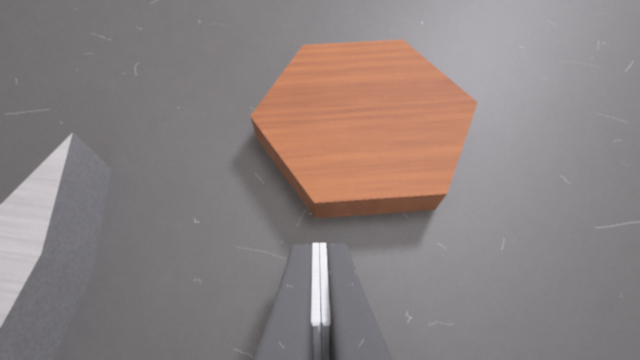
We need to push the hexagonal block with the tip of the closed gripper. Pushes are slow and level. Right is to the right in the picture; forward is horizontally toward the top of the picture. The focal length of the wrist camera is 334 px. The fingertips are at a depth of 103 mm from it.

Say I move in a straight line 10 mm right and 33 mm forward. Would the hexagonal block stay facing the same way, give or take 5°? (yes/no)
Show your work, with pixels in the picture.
The push goes from (319, 262) to (349, 171).
In the picture, it goes mostly up.
The center of mass is at (363, 120).
The push's line passes through the center of mass.
Pushing up, through the center of mass, slides it with almost no turn.
Answer: yes

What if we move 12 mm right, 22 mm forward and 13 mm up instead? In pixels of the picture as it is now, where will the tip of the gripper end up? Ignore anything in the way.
(358, 179)
